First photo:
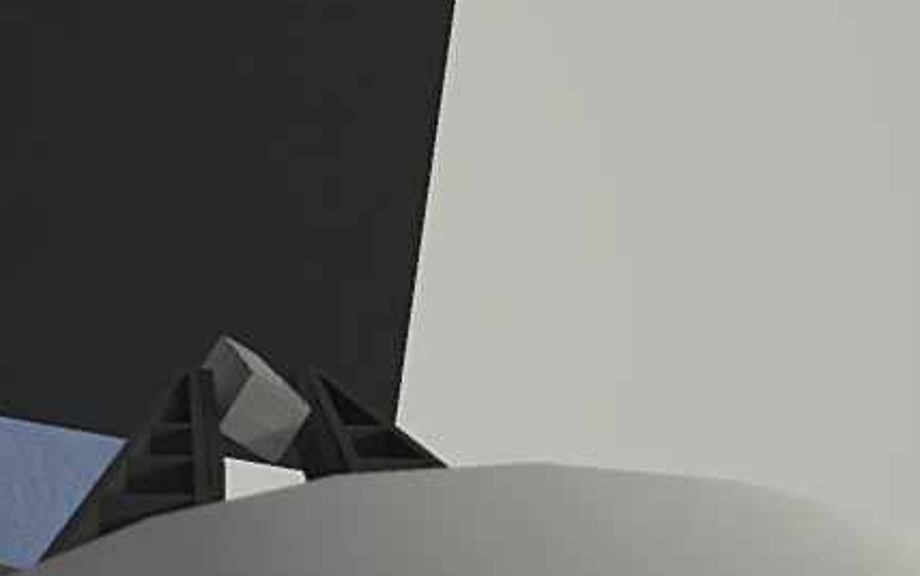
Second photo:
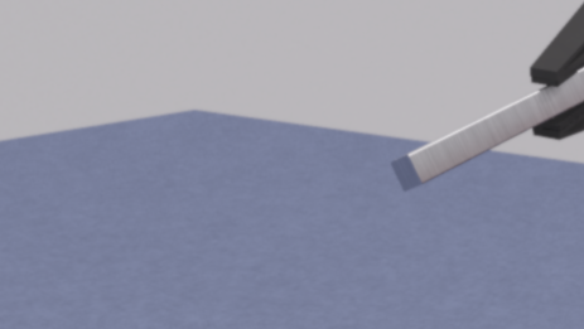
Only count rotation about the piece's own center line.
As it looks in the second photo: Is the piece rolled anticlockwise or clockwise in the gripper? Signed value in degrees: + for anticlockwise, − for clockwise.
+31.4
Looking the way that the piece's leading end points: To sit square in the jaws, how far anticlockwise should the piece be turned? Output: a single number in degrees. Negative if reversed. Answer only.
+31.4
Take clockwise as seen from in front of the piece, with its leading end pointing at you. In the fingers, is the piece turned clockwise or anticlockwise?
anticlockwise
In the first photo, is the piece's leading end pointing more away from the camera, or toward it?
away
